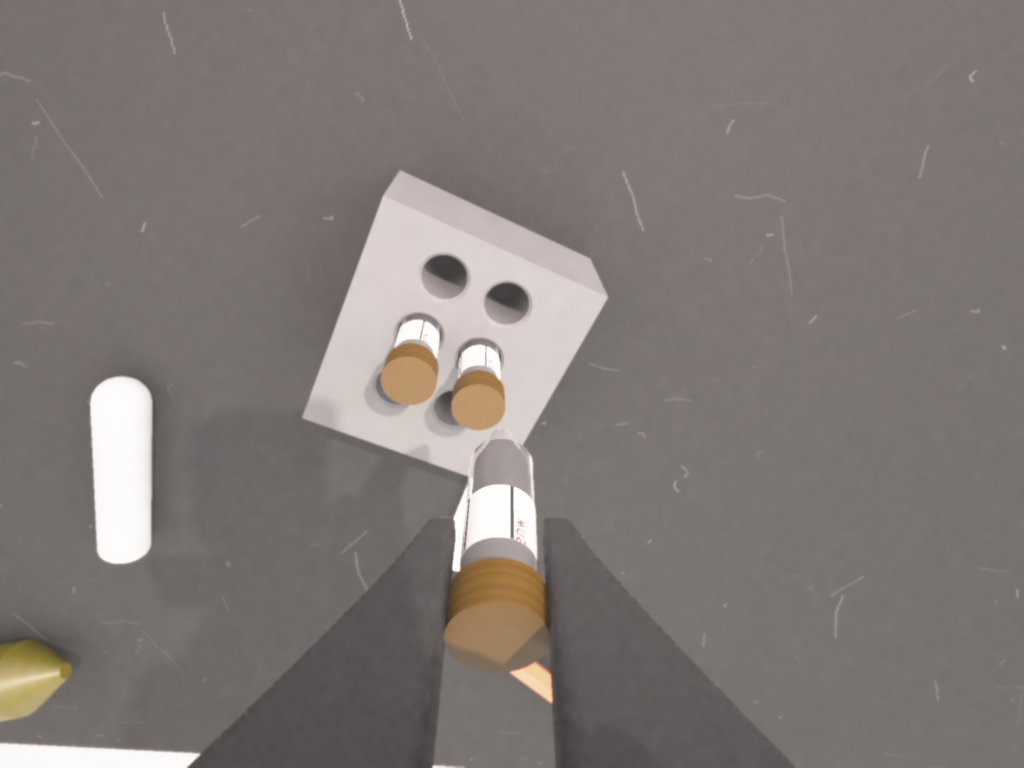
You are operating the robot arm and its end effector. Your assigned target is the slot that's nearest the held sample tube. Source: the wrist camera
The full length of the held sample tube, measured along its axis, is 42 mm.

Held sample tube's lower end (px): [501, 432]
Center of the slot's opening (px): [506, 305]
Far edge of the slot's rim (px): [507, 326]
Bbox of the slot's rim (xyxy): [484, 283, 529, 326]
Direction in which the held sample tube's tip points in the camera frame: [0.00, -0.49, 0.87]
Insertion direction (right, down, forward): [-0.04, -0.49, 0.87]
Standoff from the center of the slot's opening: 52.3 mm
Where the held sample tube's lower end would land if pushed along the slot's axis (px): [497, 315]
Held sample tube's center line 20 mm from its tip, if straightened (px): [504, 509]

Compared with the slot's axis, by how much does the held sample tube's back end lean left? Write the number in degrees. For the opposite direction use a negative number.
2

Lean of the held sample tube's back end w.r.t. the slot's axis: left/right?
Left

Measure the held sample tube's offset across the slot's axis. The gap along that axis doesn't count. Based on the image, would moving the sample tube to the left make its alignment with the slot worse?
Yes

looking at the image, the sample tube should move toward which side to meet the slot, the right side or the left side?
the right side

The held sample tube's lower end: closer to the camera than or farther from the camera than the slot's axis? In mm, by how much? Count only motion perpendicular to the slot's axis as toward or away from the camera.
2.6 mm farther
